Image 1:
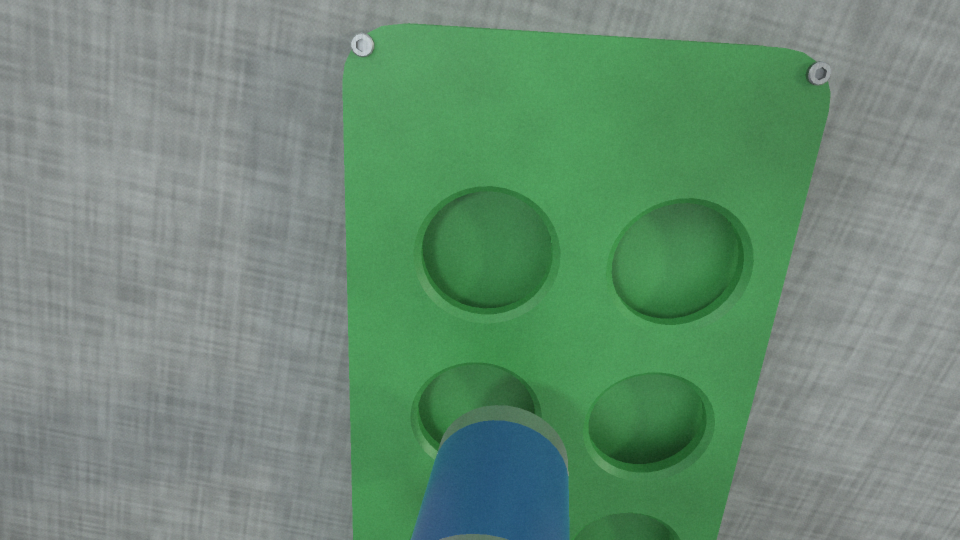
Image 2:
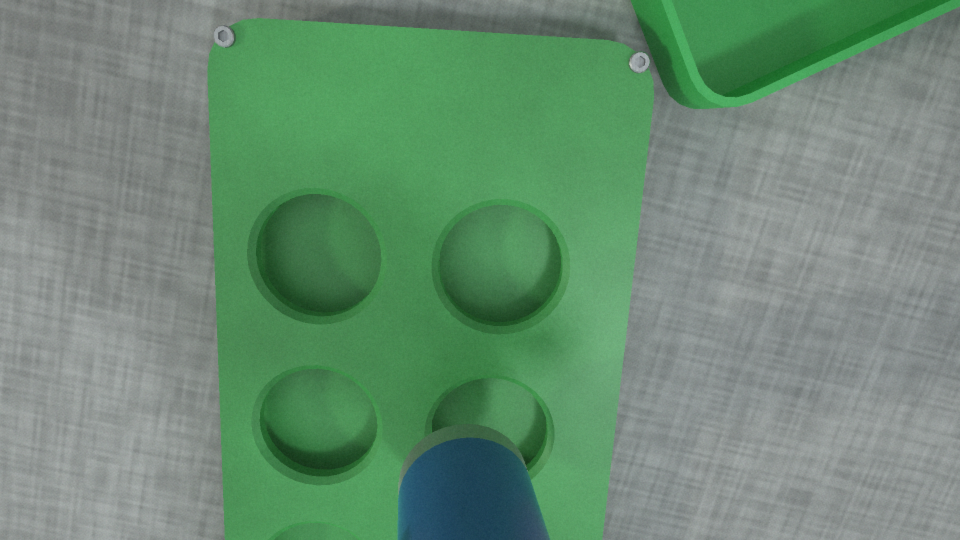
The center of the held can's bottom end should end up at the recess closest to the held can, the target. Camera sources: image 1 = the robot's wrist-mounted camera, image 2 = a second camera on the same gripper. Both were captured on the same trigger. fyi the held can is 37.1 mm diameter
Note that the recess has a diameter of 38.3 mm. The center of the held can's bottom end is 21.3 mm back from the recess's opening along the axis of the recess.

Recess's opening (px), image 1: (476, 419)
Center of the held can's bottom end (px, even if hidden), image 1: (503, 457)
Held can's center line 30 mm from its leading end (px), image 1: (492, 533)
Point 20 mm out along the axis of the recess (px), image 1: (475, 460)
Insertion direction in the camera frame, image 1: [0.01, -0.38, 0.93]
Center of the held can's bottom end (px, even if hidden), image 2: (462, 477)
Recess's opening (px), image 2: (489, 435)
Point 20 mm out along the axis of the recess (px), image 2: (490, 468)
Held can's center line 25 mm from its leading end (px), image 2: (471, 534)
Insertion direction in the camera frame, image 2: [0.00, -0.23, 0.97]
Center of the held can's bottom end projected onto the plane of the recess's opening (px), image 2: (464, 441)
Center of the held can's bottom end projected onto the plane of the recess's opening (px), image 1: (501, 414)
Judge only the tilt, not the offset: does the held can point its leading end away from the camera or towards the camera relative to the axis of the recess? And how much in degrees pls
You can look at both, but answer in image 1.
Away, 2 deg
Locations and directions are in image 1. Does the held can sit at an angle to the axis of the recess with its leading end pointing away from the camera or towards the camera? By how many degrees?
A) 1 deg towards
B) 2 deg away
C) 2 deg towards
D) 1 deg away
B
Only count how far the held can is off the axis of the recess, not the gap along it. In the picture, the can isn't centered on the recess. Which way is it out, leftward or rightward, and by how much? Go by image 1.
Rightward, 8.2 mm
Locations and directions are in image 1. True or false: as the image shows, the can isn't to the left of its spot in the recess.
True
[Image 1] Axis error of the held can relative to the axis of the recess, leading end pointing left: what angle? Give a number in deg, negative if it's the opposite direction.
-6
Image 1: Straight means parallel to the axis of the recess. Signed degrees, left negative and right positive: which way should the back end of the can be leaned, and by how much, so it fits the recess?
+6°
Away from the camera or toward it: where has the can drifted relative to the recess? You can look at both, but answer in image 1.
Toward it
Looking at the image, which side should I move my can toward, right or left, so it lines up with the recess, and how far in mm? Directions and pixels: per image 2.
Right, 8.1 mm
